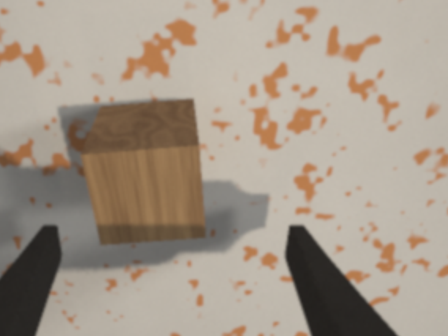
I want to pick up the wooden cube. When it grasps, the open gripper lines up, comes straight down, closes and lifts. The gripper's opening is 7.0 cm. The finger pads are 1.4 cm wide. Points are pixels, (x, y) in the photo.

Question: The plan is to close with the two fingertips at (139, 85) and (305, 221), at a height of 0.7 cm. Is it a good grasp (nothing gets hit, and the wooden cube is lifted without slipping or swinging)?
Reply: No.
